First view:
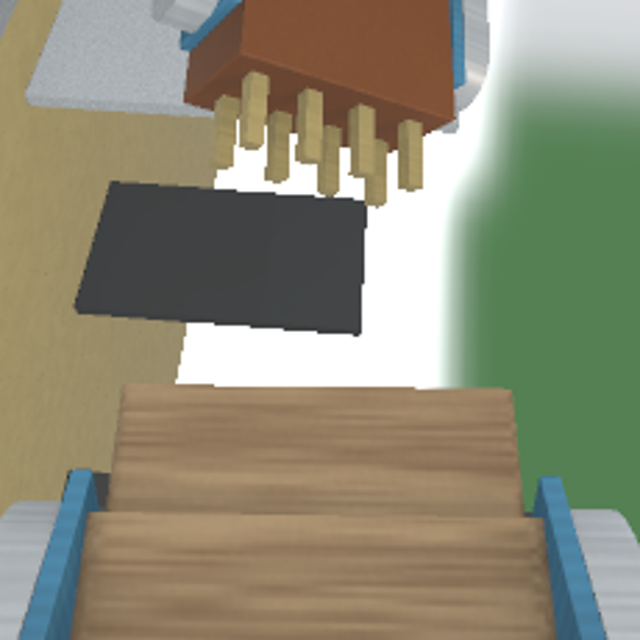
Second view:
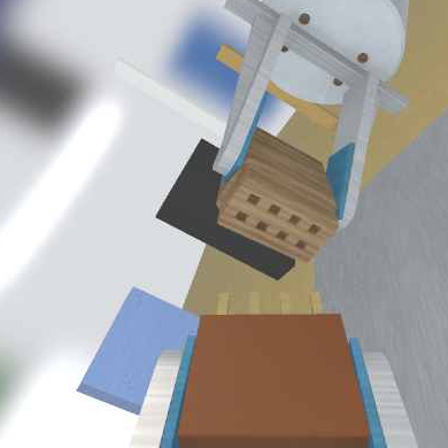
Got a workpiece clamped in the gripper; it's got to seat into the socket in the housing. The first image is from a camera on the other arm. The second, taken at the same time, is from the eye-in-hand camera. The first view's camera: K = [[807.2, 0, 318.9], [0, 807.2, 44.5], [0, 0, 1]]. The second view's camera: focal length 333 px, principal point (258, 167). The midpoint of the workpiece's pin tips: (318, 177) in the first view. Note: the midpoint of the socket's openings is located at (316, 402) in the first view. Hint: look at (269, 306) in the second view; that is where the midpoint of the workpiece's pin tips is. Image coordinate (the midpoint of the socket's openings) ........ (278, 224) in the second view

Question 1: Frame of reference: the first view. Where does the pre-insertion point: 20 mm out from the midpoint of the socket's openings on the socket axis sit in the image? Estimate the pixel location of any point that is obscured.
(319, 216)

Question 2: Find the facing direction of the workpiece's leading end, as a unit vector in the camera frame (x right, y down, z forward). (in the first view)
[-0.03, 0.86, -0.50]

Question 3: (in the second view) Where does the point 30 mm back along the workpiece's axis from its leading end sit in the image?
(272, 434)

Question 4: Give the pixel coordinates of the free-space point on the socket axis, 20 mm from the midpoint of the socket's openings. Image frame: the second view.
(281, 268)

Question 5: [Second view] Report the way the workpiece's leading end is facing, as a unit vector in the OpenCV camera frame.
[0.01, -0.45, 0.89]

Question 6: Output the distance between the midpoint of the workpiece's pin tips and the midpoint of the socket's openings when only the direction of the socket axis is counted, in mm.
27.8 mm

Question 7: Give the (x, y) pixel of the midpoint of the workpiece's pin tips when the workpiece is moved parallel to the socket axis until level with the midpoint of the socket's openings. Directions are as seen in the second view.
(267, 238)

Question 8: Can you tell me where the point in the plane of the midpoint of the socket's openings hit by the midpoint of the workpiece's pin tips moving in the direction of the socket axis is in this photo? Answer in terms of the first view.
(315, 411)

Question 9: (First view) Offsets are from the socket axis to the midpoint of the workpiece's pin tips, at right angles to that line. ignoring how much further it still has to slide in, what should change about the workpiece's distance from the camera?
make it closer

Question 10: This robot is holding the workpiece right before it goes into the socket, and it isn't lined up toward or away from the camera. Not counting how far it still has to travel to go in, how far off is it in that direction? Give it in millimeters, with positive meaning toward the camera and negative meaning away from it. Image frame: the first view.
-7.2 mm

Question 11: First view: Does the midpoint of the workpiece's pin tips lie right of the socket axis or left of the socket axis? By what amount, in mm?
left, 0.1 mm

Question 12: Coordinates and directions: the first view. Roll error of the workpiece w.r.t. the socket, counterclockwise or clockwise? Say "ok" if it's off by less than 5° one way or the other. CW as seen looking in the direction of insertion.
counterclockwise

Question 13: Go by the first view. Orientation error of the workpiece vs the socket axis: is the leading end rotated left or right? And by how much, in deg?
left, 1.0°

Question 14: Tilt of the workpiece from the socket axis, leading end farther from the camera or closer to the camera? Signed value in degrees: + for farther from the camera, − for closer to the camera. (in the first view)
1.3
